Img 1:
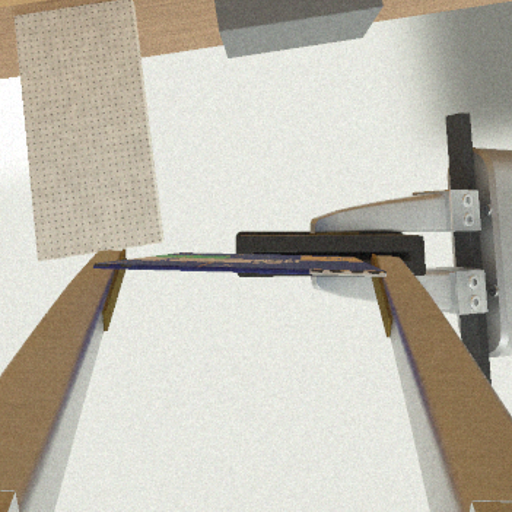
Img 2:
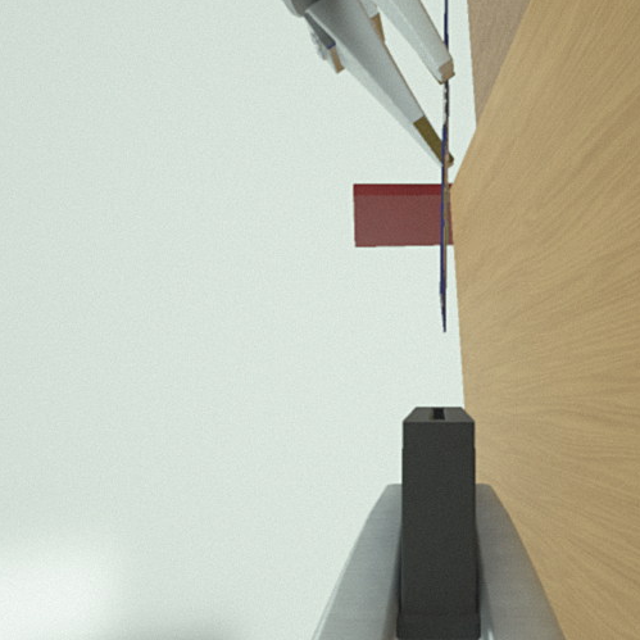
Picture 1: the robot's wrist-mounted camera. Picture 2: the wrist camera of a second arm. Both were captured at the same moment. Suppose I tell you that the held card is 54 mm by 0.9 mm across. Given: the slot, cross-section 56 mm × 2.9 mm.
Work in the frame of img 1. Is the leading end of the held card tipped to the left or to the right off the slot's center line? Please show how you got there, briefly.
Leading end at [266, 255]
50 mm back along its center line: [253, 262]
If it were straight, that would be at [271, 265]
The difference has a component of 18.1 px to the left
At about 4.19 px/mm, that's 18.1 / 4.19 = 4.3 mm
Its back end leans asin(4.3 / 50) = 5° that way, so its leading end points to the right
Answer: right

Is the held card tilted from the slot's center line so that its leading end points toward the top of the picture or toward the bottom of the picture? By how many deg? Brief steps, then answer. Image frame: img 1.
Leading end at [266, 255]
50 mm back along its center line: [253, 262]
If it were straight, that would be at [271, 265]
The difference has a component of 3.5 px toward the top of the picture
At about 4.34 px/mm, that's 3.5 / 4.34 = 0.8 mm
Its back end leans asin(0.8 / 50) = 1° that way, so its leading end points toward the bottom of the picture
Answer: 1 degree down

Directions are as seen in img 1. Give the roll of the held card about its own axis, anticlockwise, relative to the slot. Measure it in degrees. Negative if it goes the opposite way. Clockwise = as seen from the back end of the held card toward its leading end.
-2

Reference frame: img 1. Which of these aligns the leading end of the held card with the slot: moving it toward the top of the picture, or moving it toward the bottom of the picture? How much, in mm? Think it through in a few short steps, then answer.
Leading end at [266, 255], slot at [331, 255]
Gap along the axis ≈ 26.7 mm
Pushed straight in, it lands at [264, 252]
Its miss has a component of 3.5 px toward the top of the picture
Scale that way ≈ 2.89 px/mm
Offset = 3.5 / 2.89 = 1.2 mm
Answer: 1.2 mm down

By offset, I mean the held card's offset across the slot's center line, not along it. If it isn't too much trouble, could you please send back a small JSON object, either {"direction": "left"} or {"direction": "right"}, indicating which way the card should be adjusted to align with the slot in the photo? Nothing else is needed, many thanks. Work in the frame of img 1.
{"direction": "right"}

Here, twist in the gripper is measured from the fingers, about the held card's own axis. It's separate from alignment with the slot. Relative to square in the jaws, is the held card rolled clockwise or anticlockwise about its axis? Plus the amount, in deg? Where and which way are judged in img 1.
0 degrees
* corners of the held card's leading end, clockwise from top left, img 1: [186, 252], [347, 256], [347, 259], [186, 255]
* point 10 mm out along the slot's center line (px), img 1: [334, 257]
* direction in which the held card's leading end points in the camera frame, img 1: [0.08, 0.22, 0.97]
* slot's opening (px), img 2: [438, 412]
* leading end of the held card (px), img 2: [443, 317]
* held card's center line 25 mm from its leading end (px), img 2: [444, 235]
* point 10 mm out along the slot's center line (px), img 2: [438, 372]
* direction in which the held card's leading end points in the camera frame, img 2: [-0.02, 0.99, -0.14]
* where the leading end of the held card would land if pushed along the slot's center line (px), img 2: [443, 407]

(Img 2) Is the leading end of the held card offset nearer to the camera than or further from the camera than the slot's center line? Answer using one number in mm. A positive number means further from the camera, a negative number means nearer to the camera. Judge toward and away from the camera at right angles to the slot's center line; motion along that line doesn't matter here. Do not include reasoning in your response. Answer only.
23.9

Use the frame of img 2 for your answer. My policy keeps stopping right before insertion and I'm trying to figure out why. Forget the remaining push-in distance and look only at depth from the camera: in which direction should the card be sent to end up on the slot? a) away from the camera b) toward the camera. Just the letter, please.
b

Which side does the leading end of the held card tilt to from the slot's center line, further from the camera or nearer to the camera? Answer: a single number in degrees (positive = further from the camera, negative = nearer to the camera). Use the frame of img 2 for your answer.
-5
